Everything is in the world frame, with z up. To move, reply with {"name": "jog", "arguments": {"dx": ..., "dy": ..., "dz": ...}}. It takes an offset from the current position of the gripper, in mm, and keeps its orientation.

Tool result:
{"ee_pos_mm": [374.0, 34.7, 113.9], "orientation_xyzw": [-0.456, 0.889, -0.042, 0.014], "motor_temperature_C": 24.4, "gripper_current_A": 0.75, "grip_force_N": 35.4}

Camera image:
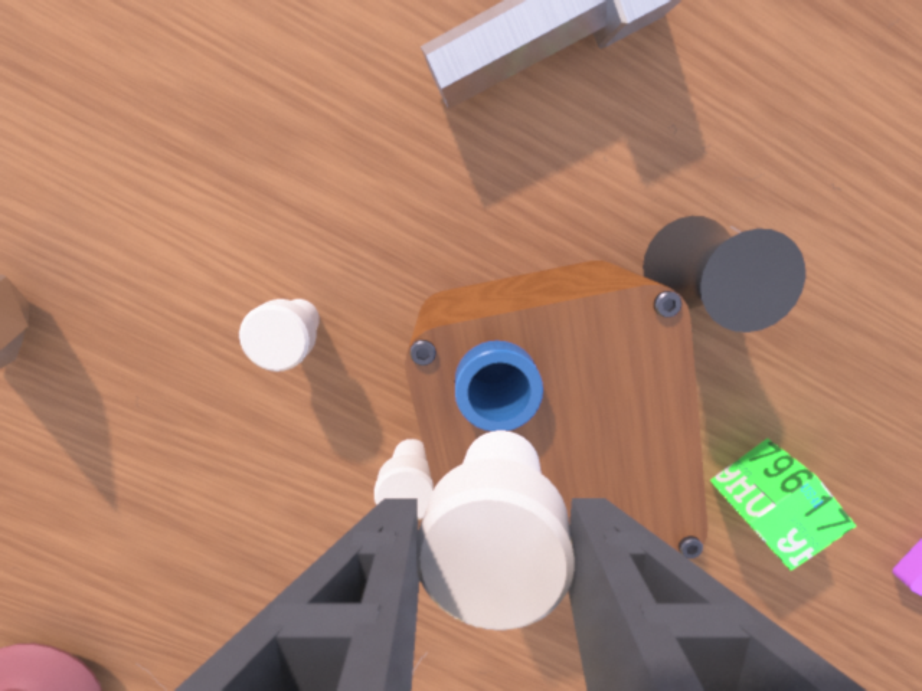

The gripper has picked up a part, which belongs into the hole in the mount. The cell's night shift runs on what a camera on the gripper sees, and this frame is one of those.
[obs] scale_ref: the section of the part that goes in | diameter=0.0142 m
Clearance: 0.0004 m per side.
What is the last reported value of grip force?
35.4 N
